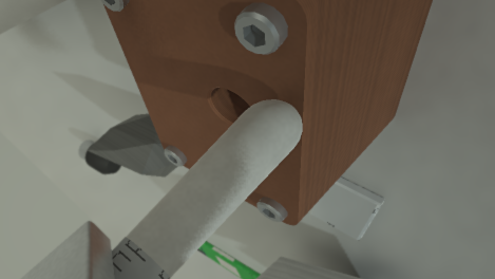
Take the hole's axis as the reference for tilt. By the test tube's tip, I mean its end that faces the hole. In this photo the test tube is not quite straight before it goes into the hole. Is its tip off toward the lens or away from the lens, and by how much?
Toward the lens, 1.8°
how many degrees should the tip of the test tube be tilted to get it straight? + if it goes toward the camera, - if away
-1.8°
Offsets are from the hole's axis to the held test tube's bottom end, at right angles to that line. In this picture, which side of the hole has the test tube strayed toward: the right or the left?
It has strayed toward the right.
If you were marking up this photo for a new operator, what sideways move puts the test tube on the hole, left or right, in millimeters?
Left, 6 mm
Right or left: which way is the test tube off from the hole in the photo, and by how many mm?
Right, 6 mm
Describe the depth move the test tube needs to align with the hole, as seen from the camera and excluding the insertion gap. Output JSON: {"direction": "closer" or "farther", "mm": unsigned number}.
{"direction": "farther", "mm": 13}
